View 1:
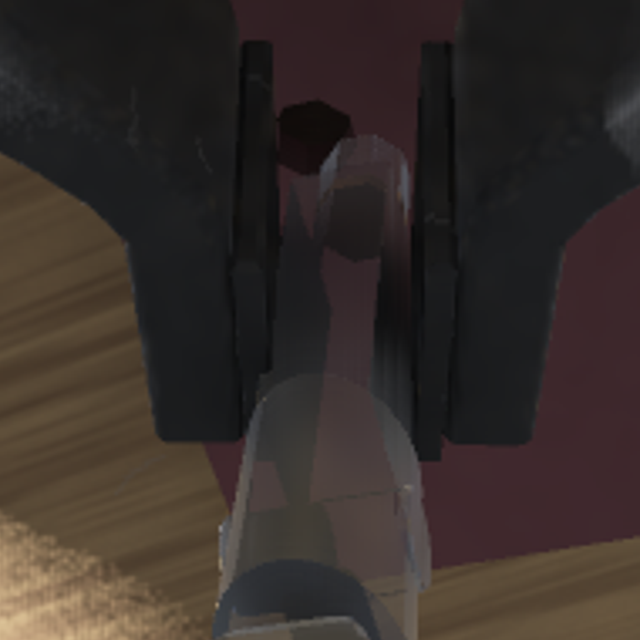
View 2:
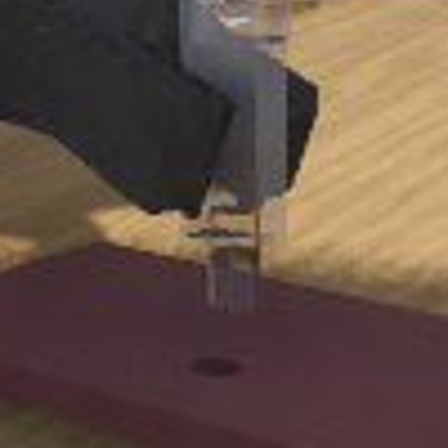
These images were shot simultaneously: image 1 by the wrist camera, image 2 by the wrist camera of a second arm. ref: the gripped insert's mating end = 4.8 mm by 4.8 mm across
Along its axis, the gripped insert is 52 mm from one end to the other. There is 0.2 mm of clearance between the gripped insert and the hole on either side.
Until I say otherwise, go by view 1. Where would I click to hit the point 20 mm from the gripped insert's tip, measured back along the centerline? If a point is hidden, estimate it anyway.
[344, 378]
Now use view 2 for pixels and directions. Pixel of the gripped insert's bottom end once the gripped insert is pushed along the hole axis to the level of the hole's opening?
[231, 357]
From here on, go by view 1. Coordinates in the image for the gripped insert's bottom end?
[366, 171]
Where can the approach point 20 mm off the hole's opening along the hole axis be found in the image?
[295, 341]
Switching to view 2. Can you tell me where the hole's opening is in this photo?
[217, 367]
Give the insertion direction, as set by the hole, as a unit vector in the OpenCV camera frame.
[0.00, 0.98, 0.22]
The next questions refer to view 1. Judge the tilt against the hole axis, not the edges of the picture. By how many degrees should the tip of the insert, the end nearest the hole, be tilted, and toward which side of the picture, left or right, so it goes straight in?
2° to the left
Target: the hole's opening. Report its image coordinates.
[312, 139]
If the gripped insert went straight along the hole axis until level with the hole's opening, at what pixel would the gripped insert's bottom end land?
[368, 119]
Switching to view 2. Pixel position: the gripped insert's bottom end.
[234, 304]
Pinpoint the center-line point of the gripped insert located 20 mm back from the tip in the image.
[234, 111]
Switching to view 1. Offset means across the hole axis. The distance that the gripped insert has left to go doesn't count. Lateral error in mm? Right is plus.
3.3 mm
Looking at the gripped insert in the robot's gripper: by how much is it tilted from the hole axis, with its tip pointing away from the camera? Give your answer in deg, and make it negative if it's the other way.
2
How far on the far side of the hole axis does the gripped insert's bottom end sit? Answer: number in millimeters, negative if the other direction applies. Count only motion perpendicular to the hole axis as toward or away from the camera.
-1.6
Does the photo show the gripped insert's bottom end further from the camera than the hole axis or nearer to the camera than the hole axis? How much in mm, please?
1.6 mm nearer
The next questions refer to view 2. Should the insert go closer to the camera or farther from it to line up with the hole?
Closer
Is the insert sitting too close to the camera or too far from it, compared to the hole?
Too far
